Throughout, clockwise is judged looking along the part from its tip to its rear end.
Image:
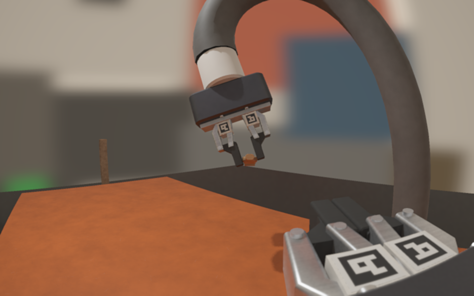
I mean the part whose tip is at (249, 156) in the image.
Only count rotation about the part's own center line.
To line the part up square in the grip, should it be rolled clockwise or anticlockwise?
Anticlockwise
